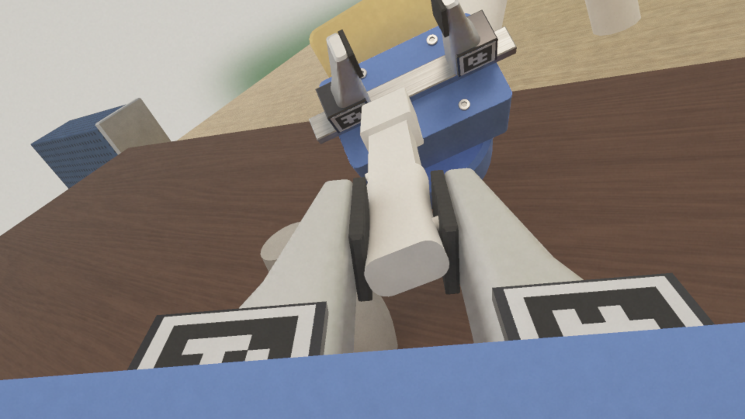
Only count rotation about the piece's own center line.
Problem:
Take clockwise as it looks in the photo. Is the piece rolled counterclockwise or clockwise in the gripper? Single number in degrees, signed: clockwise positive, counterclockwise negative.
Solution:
-19
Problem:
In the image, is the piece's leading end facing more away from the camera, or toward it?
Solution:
away
